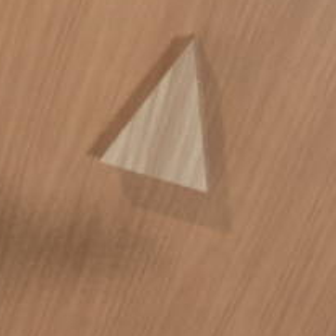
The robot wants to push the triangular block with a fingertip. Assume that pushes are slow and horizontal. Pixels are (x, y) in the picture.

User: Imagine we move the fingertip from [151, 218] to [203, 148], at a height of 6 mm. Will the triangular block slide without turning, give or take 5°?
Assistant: No.
